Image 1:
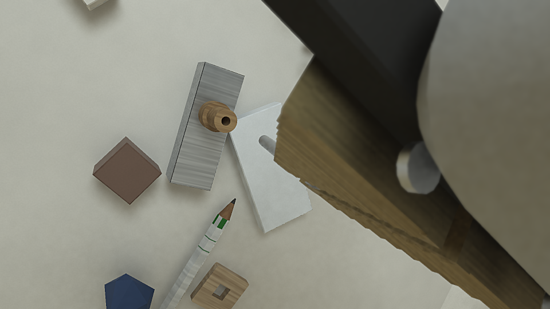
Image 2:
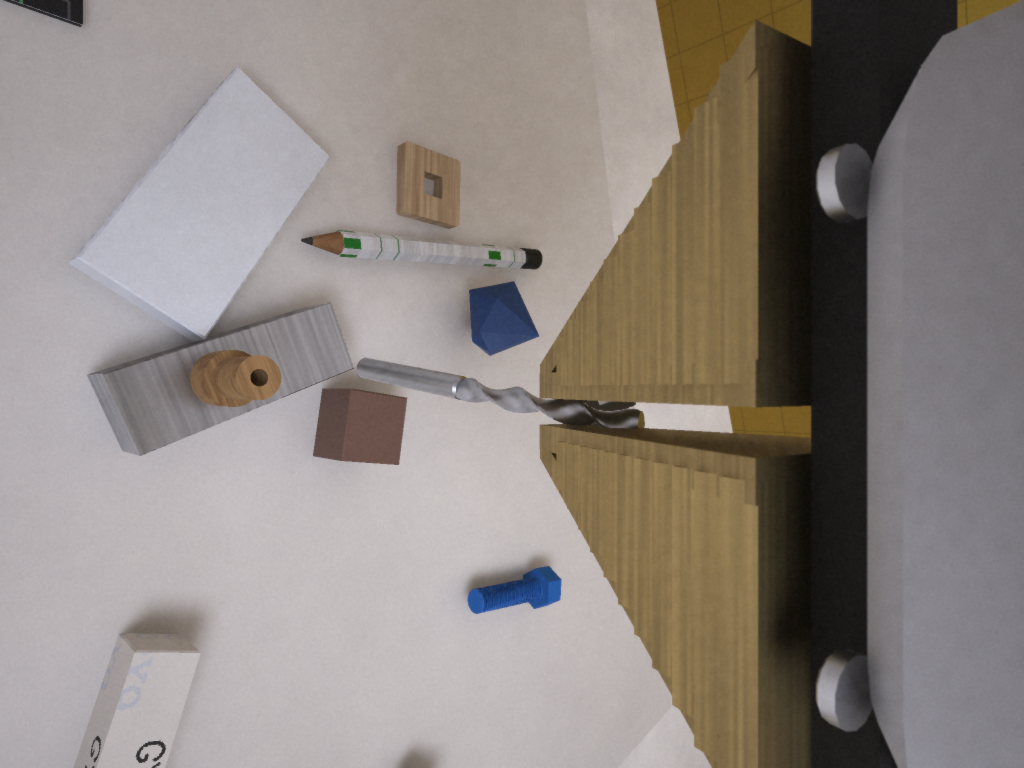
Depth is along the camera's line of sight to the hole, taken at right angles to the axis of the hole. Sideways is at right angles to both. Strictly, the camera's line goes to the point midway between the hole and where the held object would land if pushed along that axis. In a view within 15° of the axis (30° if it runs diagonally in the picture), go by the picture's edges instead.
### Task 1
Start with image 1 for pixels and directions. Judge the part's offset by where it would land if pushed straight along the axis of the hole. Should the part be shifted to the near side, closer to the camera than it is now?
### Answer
Yes
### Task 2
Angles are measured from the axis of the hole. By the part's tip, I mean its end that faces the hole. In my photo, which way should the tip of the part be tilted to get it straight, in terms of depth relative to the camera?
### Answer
Toward the camera
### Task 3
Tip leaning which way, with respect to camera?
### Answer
Away from the camera.
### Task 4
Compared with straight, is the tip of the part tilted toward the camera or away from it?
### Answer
The tip is tilted 9° away from the camera.
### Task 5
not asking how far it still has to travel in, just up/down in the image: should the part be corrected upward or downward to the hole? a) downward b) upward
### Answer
b
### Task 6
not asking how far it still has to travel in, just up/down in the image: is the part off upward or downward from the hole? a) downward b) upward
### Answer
a
